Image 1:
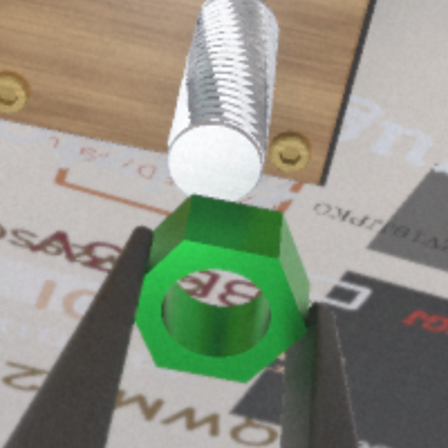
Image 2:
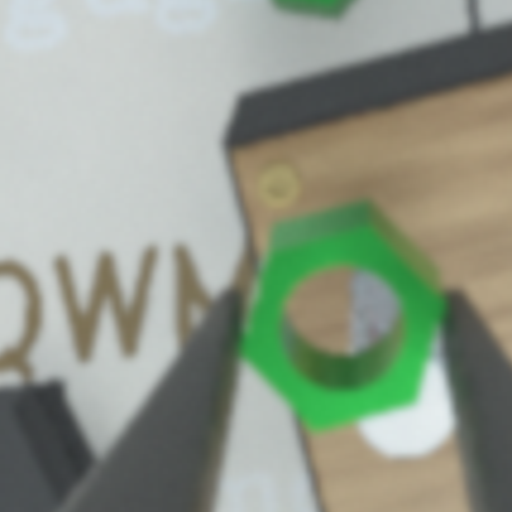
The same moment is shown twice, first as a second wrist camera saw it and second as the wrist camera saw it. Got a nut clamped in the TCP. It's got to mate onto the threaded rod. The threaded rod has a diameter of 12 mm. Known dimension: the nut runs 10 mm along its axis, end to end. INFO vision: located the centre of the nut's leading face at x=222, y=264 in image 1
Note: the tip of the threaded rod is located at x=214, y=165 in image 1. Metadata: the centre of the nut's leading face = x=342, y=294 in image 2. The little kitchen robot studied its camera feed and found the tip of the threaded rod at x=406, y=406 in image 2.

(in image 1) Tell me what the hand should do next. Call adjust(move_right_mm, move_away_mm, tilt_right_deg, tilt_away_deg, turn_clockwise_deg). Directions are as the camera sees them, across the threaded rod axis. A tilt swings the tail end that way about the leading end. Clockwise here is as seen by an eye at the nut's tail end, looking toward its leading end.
adjust(-2.8, -14.0, 0, 0, 0)
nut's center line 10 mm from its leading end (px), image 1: x=216, y=313
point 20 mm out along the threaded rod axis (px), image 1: x=198, y=263
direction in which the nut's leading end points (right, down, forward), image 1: [0.00, -0.54, 0.84]
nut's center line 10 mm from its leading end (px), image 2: x=342, y=328
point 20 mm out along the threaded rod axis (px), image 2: x=415, y=496
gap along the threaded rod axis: 0.2 mm
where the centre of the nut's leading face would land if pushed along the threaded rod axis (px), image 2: x=342, y=293
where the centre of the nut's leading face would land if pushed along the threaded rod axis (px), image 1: x=223, y=263
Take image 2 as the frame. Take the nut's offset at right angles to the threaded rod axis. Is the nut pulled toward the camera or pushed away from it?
pulled
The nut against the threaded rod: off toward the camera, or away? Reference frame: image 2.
toward the camera
